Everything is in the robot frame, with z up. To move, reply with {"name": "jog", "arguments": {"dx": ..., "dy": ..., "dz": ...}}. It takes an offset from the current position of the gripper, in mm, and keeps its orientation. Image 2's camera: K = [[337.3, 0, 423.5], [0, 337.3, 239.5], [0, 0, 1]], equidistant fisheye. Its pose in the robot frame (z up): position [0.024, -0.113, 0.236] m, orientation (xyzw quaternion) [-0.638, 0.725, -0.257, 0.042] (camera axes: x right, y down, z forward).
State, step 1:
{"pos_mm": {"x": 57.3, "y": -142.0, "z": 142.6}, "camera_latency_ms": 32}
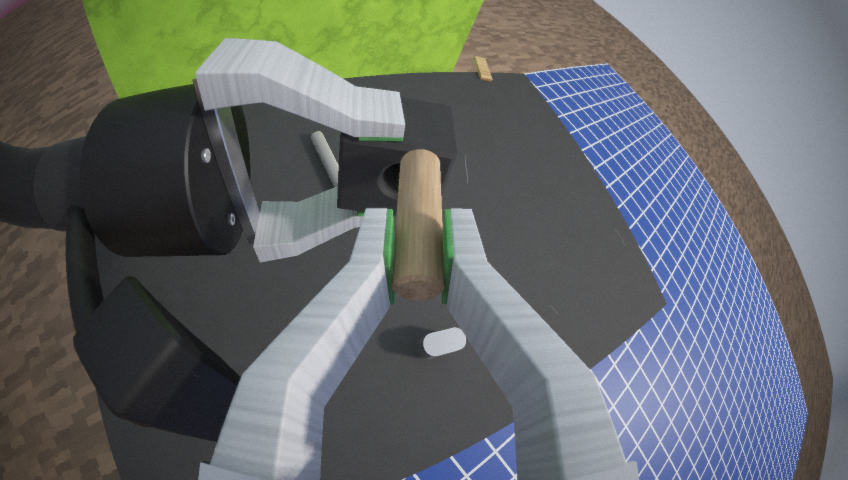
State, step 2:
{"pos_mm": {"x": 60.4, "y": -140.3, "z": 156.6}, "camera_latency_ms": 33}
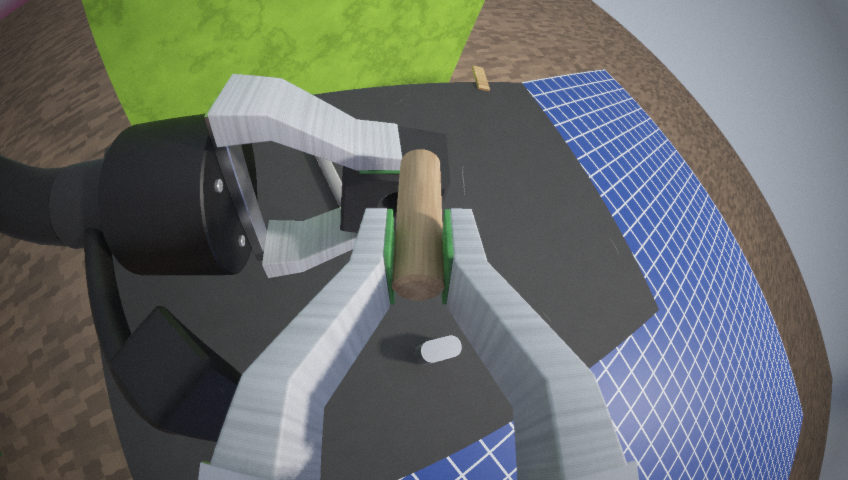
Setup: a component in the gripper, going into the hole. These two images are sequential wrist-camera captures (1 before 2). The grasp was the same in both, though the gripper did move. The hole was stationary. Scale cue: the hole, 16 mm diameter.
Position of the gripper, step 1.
{"x": 57.3, "y": -142.0, "z": 142.6}

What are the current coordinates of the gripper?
{"x": 60.4, "y": -140.3, "z": 156.6}

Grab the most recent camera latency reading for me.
33 ms
